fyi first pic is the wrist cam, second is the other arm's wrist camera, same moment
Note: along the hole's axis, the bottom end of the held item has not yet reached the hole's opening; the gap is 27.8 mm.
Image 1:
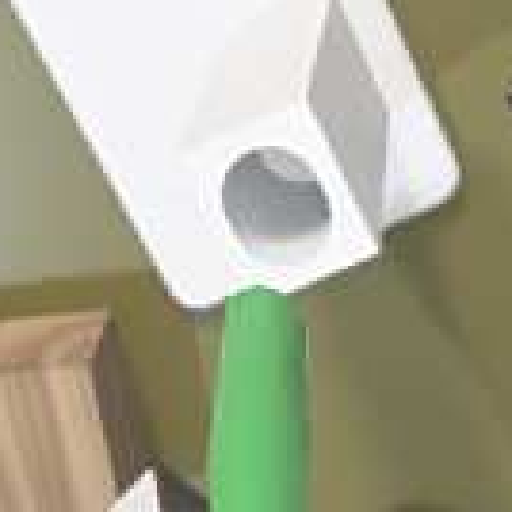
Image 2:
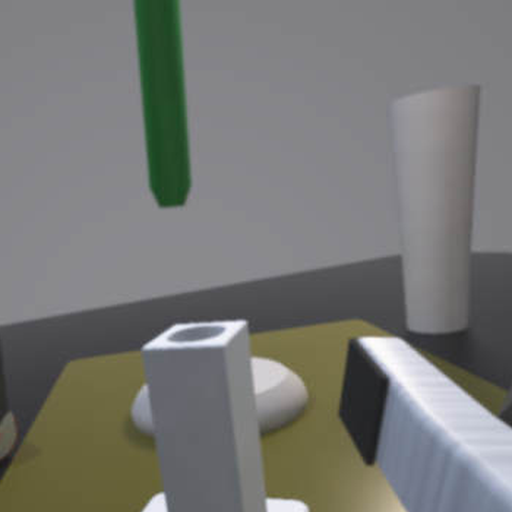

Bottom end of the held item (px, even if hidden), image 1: (267, 316)
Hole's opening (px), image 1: (276, 207)
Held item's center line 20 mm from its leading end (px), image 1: (263, 386)
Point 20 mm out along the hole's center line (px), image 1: (263, 264)
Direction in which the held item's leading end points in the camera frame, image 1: [-0.06, -0.52, 0.85]
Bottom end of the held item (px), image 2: (172, 206)
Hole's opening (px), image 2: (196, 333)
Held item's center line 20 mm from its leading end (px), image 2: (164, 101)
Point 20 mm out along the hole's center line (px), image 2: (184, 243)
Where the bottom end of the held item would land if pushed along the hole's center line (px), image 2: (189, 337)
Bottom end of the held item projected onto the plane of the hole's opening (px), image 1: (285, 233)
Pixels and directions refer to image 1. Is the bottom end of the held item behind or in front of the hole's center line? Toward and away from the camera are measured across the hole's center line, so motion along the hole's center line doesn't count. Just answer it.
Behind
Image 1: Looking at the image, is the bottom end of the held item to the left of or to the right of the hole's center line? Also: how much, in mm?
2 mm right
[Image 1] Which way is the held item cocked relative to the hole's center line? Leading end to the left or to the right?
Left
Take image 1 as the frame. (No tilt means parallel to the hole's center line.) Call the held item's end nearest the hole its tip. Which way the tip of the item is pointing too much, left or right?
It points too much to the left.
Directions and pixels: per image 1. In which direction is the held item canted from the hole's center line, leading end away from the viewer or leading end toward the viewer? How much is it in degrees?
2 degrees away
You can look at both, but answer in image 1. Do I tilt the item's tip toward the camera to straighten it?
Yes.
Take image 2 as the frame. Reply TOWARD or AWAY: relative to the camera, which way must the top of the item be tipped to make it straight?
AWAY
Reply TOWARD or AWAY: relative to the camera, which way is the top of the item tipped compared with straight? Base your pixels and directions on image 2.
TOWARD
